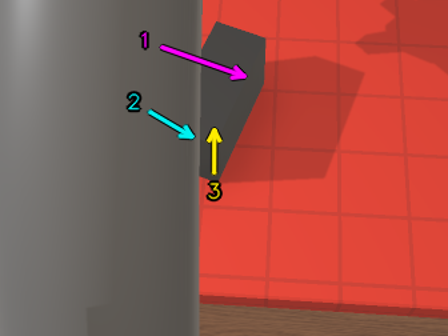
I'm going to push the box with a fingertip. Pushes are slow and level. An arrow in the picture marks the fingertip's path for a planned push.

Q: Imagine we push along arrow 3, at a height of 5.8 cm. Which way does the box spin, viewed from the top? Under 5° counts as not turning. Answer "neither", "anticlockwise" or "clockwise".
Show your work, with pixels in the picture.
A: The push goes from (214, 172) to (214, 130).
In the picture, it goes mostly up.
The center of mass is at (217, 102). Projected to the push's height, it's at (216, 89).
The push's line passes through the center of mass.
Pushing up, through the center of mass, slides it with almost no turn.
Answer: neither
